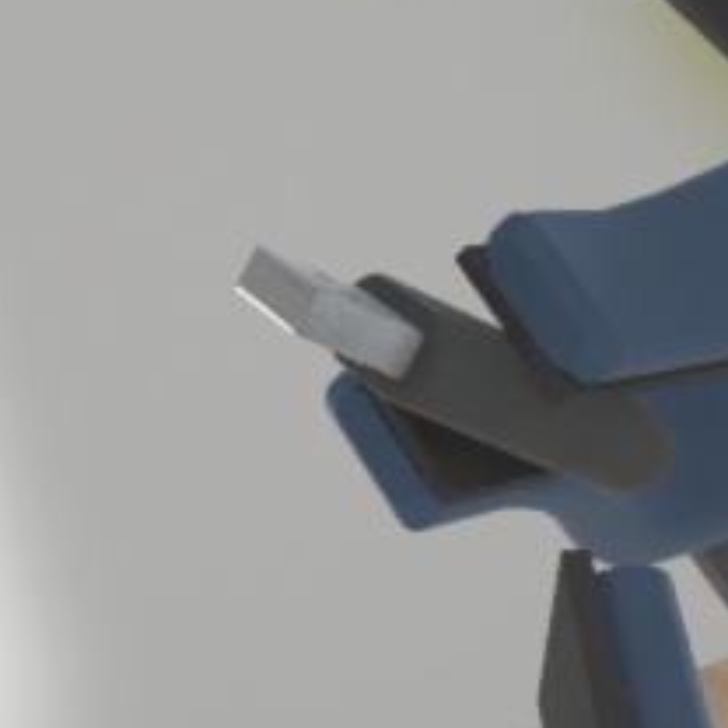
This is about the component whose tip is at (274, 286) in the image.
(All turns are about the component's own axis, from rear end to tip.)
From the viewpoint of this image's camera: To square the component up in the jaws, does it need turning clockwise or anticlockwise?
Clockwise
